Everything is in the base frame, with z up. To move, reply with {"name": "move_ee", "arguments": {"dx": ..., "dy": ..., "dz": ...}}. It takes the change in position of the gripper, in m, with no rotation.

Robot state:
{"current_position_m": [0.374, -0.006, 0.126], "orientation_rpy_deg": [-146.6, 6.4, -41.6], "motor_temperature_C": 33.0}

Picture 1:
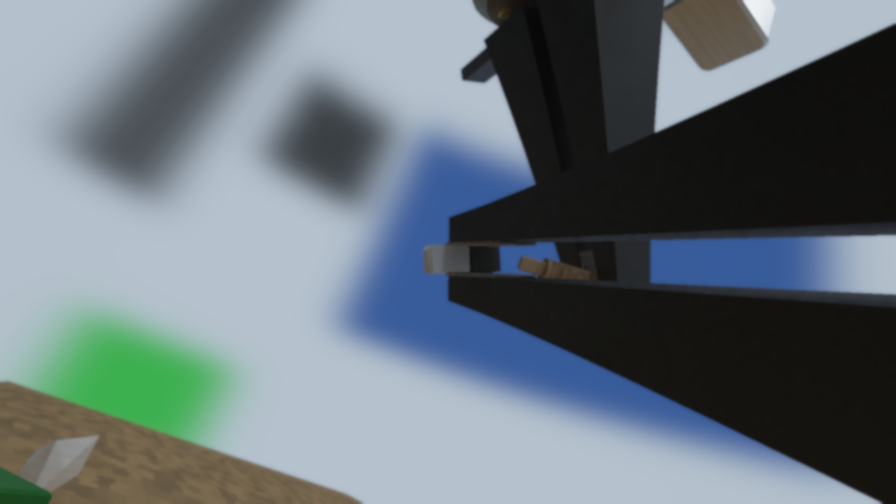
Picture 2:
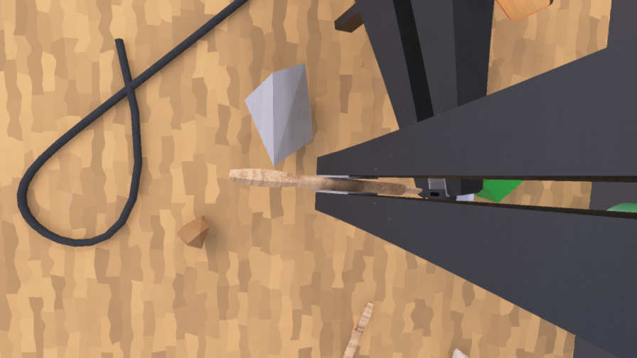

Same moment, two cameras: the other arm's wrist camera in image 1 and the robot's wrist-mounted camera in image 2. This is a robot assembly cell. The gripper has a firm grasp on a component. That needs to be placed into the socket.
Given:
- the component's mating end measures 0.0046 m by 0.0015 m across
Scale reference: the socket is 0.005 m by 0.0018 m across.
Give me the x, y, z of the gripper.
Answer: [0.374, -0.006, 0.126]
